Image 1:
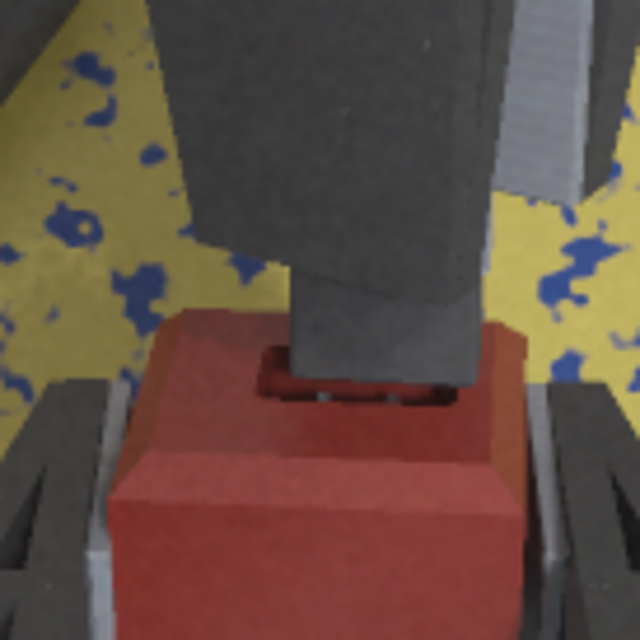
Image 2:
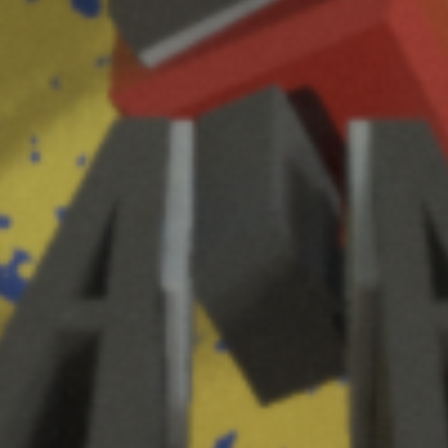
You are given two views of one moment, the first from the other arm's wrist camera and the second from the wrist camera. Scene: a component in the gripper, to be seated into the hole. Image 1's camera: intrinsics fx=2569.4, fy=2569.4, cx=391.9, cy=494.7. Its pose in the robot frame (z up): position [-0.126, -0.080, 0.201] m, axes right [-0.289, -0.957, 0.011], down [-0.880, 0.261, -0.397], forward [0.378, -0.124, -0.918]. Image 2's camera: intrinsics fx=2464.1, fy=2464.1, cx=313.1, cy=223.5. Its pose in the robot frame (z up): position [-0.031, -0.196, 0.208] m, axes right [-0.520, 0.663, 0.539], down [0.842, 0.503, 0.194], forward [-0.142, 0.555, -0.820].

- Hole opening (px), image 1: (358, 374)
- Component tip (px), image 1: (387, 360)
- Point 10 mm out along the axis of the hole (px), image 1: (360, 223)
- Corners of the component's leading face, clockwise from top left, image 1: (300, 332), (481, 340), (477, 390), (289, 380)
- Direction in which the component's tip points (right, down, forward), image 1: [-0.02, 0.87, 0.50]
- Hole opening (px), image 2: (301, 166)
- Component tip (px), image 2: (269, 159)
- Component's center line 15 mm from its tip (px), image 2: (269, 276)
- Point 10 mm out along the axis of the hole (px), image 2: (303, 242)
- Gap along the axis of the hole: 0.0001 m
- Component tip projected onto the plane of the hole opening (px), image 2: (269, 158)
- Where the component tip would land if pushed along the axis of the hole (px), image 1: (387, 362)

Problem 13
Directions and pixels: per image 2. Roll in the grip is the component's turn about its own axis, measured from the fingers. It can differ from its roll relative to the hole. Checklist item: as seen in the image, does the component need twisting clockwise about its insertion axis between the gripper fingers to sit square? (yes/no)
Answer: Yes

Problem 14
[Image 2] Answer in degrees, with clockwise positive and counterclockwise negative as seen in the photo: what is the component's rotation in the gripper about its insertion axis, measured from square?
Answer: -25°

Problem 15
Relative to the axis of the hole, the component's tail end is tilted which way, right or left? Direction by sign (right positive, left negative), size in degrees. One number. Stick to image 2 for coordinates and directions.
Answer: 0

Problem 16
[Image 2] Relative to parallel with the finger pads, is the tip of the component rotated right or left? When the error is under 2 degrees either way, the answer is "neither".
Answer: neither

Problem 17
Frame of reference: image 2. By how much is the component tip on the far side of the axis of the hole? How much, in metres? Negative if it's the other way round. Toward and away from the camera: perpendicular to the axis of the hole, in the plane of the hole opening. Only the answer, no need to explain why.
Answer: -0.0007

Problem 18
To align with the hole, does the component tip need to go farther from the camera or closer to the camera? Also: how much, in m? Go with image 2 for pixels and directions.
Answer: Farther, 0.0007 m
